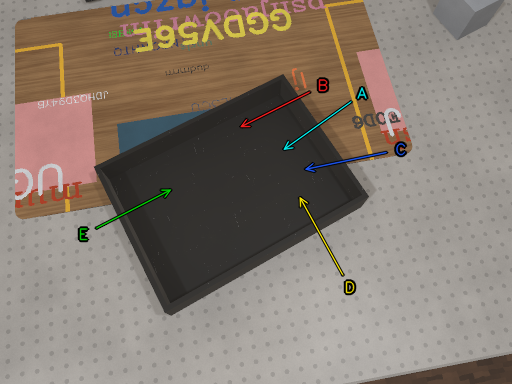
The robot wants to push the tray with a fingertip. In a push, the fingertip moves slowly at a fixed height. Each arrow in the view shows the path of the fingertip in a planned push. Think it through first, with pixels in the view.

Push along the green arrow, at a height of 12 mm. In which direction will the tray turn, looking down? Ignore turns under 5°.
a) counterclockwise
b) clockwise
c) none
Center of mass: (231, 189)
Path: (96, 228) to (170, 190)
Looking along the push, its line passes 24 mm left of the center of mass.
Pushing on the left turns it clockwise.
Answer: b
